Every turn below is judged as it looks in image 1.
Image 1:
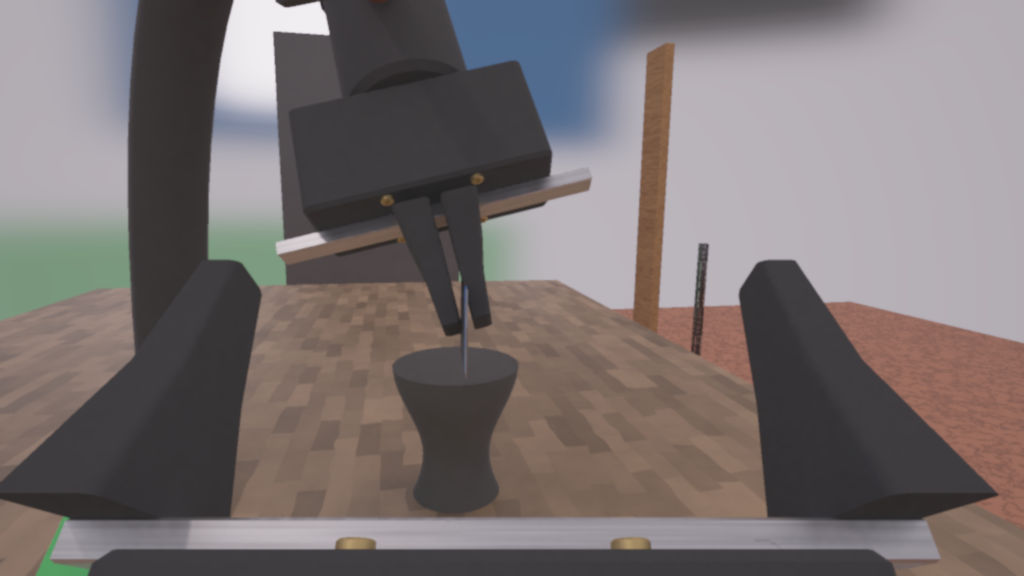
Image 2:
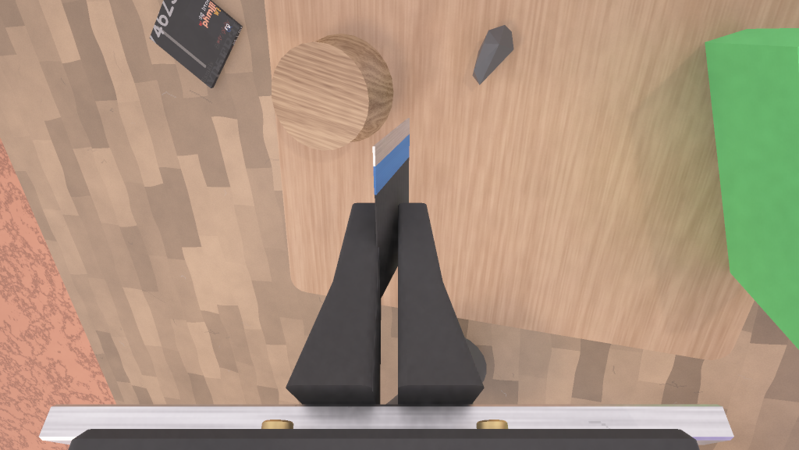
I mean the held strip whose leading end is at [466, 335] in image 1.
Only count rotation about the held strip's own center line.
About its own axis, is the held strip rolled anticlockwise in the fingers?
No
